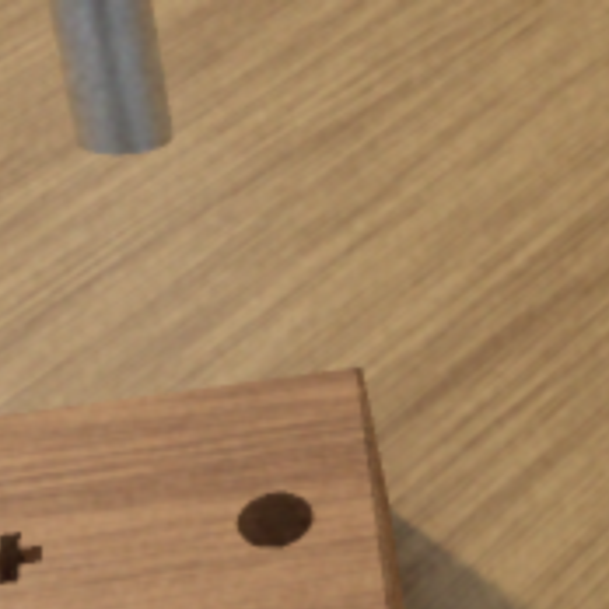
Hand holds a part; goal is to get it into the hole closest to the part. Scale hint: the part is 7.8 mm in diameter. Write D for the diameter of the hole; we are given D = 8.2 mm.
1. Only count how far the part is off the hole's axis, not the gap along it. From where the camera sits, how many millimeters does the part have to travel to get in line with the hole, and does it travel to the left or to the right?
2.9 mm, to the right
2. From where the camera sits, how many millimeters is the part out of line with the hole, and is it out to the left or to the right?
2.9 mm, to the left
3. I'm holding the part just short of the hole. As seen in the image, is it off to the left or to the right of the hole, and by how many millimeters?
To the left, 2.9 mm
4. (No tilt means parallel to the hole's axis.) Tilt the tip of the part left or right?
Right
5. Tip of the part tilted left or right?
Left
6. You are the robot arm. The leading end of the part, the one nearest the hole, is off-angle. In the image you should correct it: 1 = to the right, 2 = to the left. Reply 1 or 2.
1
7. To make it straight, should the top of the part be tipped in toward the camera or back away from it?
It should be tipped 13 degrees in toward the camera.
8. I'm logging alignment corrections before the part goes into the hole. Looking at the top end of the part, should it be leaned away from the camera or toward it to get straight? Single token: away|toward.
toward
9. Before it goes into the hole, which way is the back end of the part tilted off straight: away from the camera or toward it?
The back end is tilted 13° away from the camera.
